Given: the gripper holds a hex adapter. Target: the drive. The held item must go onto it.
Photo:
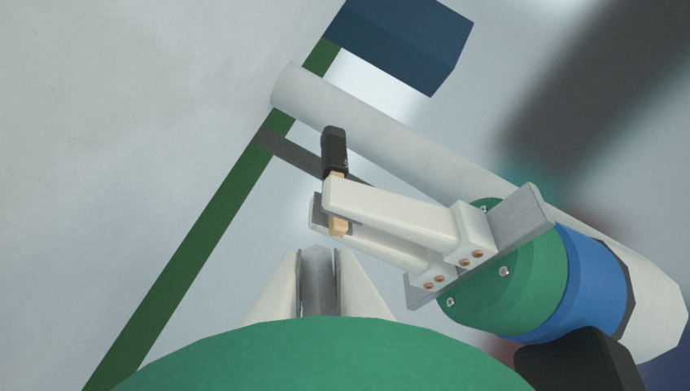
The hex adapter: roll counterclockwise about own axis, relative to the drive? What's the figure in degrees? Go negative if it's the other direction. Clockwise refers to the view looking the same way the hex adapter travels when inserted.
18
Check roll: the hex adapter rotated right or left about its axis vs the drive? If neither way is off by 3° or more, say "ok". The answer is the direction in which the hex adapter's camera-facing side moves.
left
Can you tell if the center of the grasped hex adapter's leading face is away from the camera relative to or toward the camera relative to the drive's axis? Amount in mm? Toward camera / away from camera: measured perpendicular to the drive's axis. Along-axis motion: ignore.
toward, 2.3 mm
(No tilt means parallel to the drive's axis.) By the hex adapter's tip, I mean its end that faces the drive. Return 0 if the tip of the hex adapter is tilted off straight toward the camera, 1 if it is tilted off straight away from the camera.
1
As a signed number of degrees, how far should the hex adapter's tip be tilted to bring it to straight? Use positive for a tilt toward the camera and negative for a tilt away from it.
+8°
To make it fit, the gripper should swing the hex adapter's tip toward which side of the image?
Right
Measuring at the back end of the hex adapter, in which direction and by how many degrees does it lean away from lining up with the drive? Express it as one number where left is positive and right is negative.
-3°
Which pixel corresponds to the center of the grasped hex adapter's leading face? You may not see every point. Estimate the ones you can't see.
(316, 254)
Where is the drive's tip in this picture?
(338, 233)
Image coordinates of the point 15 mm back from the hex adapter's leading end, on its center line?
(318, 288)
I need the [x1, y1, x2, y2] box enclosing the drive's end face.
[330, 229, 347, 238]
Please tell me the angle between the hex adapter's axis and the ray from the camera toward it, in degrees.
50°
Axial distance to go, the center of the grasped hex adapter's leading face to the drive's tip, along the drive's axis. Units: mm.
10.8 mm
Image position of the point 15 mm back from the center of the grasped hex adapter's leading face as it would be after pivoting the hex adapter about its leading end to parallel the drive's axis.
(316, 292)
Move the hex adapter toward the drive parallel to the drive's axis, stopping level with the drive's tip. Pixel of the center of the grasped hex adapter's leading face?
(316, 231)
